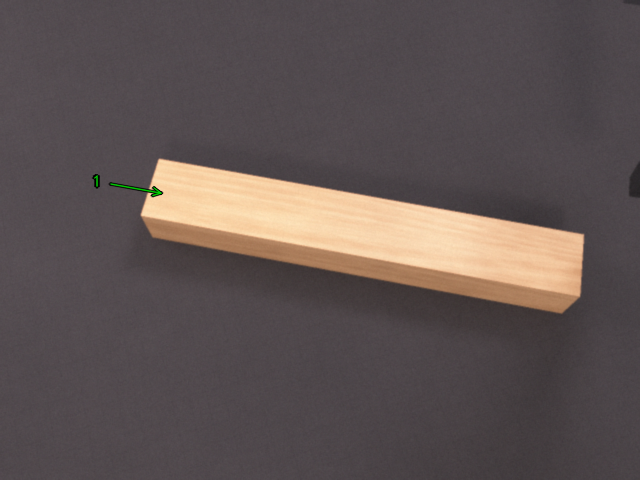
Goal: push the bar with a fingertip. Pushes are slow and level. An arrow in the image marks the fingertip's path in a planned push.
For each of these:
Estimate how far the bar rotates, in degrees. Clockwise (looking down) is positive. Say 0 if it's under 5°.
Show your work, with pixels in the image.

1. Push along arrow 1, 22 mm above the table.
Center of mass: (359, 235)
Path: (110, 183) to (160, 193)
The line of the push goes through the center of mass.
That leaves almost no lever to turn it.
Answer: 0
